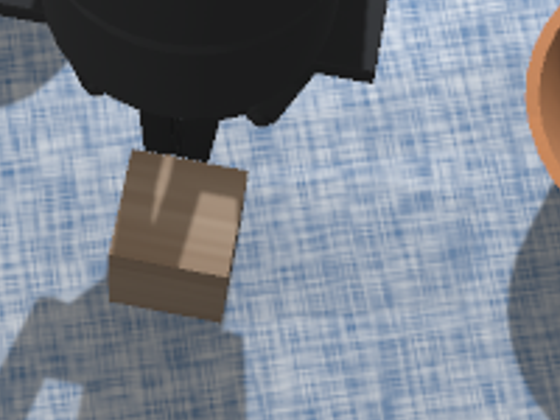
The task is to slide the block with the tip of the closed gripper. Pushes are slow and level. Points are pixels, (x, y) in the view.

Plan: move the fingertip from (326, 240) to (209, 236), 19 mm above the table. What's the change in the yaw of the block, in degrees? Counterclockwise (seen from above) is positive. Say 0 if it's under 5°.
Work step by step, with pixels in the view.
In the view, it goes mostly left.
The center of mass is at (177, 237).
The push's line passes through the center of mass.
Pushing left, through the center of mass, slides it with almost no turn.
Answer: 0
